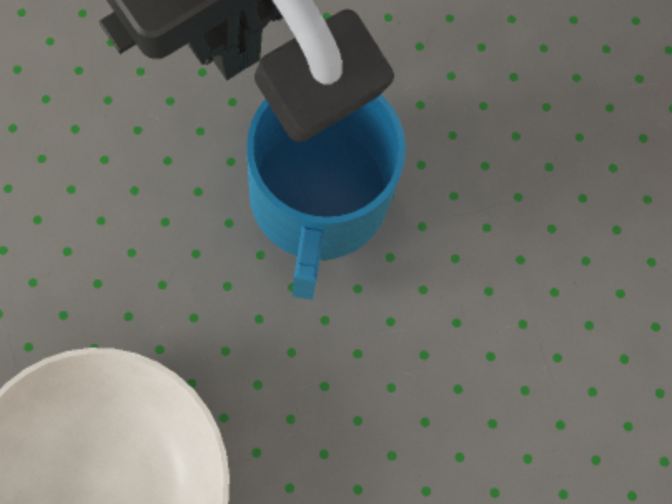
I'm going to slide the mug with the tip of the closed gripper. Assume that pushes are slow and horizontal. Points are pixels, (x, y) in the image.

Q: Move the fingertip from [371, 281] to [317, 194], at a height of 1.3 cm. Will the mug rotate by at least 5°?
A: No.
